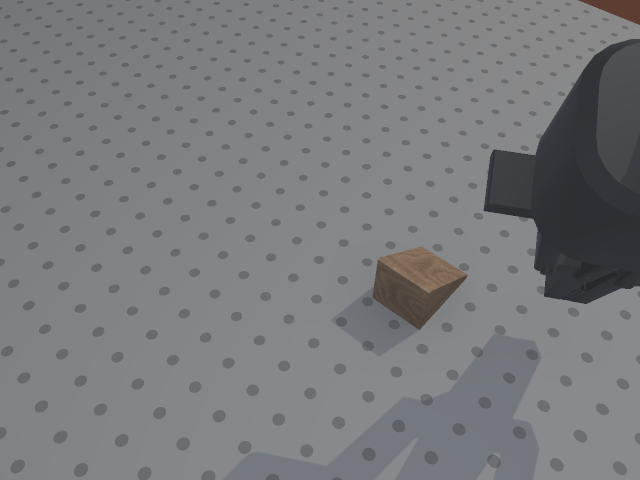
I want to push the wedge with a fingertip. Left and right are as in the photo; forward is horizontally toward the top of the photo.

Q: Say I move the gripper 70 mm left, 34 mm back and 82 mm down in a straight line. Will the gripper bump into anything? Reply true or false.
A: true
